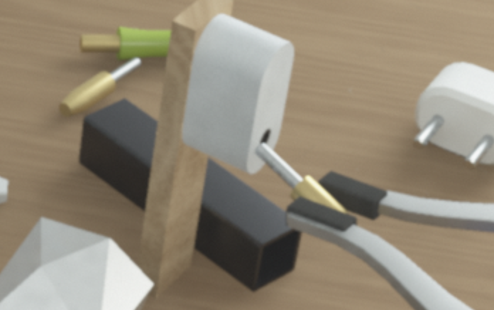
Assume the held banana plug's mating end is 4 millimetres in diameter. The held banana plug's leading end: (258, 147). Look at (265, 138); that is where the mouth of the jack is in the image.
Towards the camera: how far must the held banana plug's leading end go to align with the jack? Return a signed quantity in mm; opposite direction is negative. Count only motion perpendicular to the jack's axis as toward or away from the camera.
-3.6

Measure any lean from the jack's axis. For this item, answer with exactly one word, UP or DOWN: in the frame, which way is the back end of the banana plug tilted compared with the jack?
DOWN

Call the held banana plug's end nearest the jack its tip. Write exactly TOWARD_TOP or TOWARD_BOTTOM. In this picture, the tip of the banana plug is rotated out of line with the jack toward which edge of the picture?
TOWARD_TOP

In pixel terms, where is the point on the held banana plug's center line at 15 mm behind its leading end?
(293, 180)

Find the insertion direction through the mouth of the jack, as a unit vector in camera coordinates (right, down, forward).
[-0.82, -0.42, 0.39]

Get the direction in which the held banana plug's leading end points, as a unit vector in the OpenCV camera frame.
[-0.64, -0.68, 0.35]

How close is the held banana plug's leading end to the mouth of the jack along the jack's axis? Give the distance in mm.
0.6 mm

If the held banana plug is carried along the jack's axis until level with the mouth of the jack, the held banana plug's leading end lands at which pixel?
(256, 146)
